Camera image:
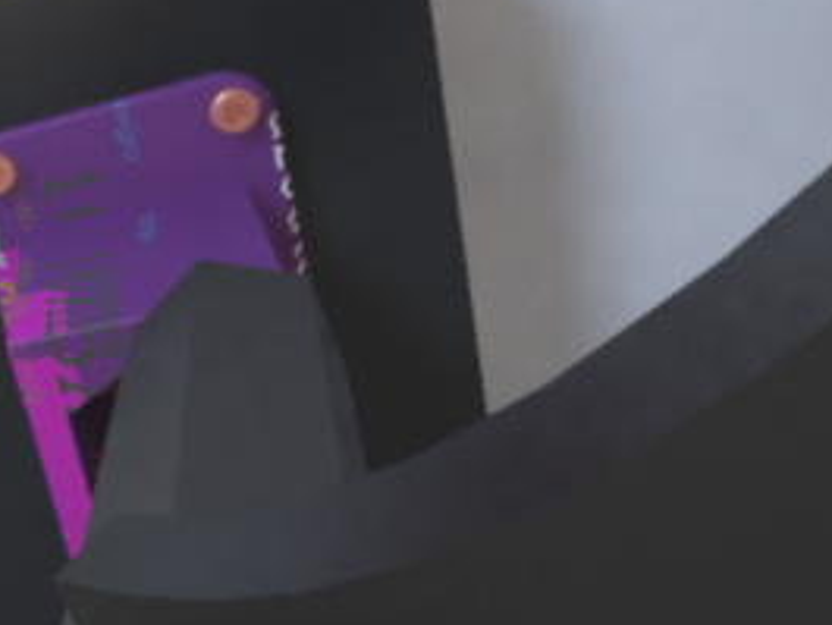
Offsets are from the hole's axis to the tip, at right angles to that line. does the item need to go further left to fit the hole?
yes
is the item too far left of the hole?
no
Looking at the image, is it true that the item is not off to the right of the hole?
No
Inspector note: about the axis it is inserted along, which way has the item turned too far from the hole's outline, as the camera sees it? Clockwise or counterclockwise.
counterclockwise
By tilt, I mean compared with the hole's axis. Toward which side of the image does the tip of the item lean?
Right
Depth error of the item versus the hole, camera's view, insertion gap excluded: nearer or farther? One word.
nearer
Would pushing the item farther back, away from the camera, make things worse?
No
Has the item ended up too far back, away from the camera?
No
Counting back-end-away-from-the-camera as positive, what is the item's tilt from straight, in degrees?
-5 degrees
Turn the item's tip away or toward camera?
toward
